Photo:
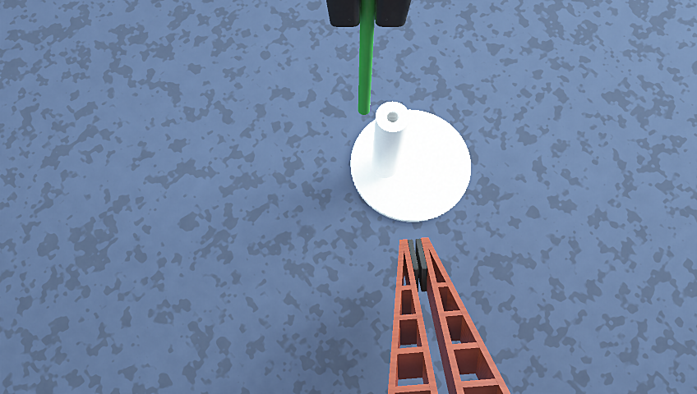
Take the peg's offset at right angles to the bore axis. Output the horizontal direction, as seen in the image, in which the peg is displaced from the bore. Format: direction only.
left
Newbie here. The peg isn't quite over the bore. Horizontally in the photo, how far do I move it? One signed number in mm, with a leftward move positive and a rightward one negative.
-12.3 mm
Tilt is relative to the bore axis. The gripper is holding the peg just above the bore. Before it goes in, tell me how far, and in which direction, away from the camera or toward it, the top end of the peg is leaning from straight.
13 degrees, away from the camera
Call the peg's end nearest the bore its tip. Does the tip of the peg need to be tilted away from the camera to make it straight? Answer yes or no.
yes
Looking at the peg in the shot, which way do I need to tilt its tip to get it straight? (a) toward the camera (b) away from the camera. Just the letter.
b
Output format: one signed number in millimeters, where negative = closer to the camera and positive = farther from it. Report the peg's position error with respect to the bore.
-4.2
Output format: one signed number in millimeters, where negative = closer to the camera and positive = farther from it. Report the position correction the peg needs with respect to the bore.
4.2
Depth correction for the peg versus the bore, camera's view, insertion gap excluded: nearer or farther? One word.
farther
